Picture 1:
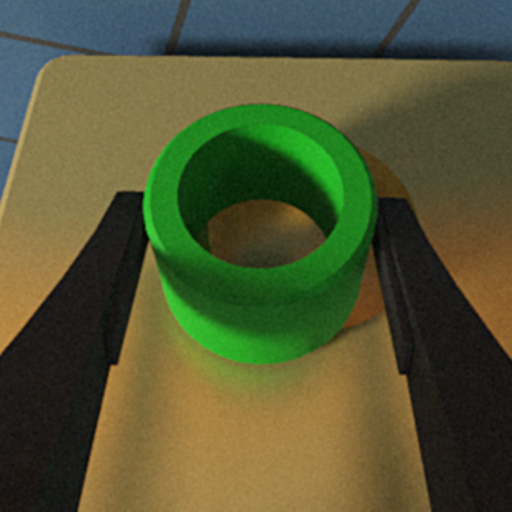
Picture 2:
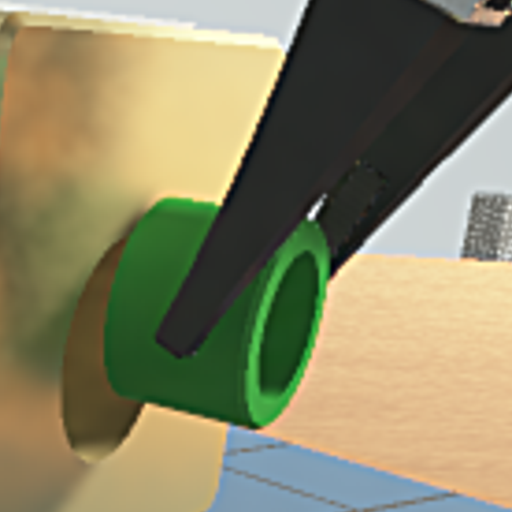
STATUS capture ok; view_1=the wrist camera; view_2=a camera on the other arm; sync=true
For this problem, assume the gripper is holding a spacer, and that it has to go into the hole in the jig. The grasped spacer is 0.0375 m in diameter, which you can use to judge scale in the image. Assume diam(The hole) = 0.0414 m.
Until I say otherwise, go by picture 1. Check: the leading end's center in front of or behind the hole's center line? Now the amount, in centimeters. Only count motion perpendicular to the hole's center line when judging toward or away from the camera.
0.92 cm in front

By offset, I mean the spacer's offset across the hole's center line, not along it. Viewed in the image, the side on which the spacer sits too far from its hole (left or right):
Left

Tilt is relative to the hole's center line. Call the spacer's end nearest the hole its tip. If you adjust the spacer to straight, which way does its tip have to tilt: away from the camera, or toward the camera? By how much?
Away from the camera, 2.1 degrees

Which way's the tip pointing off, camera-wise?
Toward the camera.
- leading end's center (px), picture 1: (261,261)
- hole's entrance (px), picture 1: (313,223)
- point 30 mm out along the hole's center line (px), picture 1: (324,139)
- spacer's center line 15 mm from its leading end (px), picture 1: (260,222)
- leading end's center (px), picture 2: (151,298)
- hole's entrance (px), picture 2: (116,349)
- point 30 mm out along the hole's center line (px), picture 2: (281,381)
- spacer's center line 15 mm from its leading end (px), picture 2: (230,315)
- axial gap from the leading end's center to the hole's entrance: 0.09 cm
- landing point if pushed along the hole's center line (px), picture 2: (146,297)
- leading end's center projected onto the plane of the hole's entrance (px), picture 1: (261,263)

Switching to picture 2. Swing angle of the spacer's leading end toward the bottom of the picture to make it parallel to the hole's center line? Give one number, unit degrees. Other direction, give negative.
2.0

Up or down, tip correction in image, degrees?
Down 2.0°
